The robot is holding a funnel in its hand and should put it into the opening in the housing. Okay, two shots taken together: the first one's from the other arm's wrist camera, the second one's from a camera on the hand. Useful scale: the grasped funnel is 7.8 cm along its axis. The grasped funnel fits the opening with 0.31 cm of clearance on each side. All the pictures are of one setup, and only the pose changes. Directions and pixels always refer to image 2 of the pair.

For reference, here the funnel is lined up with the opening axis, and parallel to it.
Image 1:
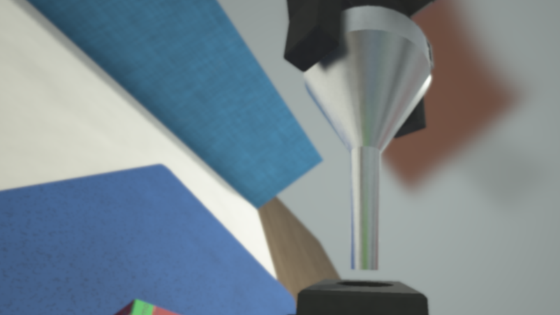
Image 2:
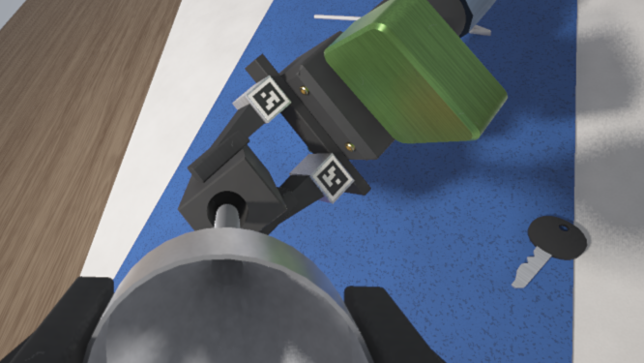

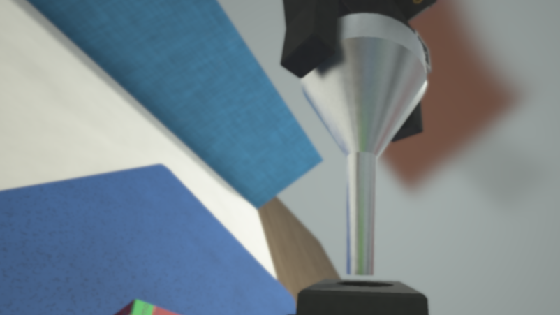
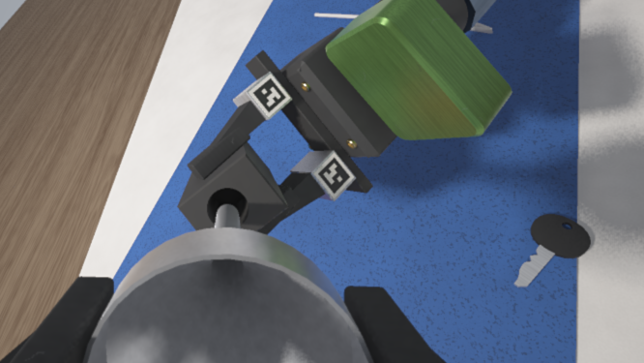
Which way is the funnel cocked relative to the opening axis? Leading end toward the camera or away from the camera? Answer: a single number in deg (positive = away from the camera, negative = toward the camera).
0
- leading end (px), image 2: (227, 215)
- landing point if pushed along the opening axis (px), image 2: (227, 212)

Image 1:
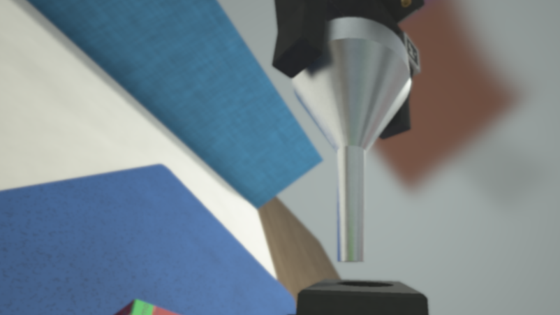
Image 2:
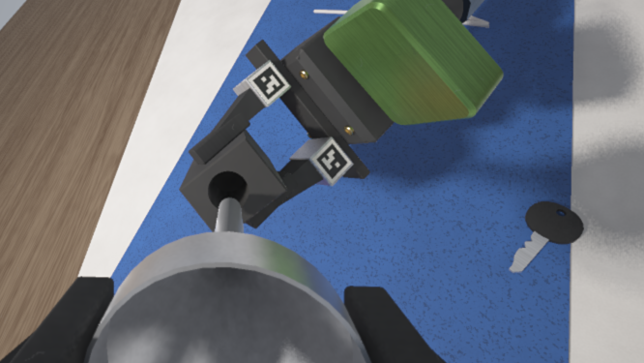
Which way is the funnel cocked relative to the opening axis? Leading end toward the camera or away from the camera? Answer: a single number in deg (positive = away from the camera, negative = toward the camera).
-3
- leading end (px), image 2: (230, 208)
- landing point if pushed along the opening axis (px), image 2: (229, 203)
